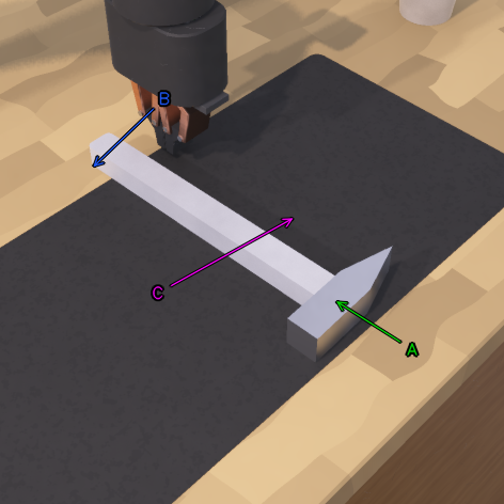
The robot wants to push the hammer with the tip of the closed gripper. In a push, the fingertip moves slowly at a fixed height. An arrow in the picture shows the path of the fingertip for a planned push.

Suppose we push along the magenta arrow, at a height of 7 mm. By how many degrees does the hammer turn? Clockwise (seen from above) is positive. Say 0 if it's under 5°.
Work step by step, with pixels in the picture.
The push goes from [170, 285] to [291, 218].
In the picture, it goes mostly right.
The center of mass is at [319, 292]. Projected to the push's height, it's at [318, 297].
The push's line passes above the center of mass.
Pushing right, above the center of mass, turns it clockwise.
Answer: 45
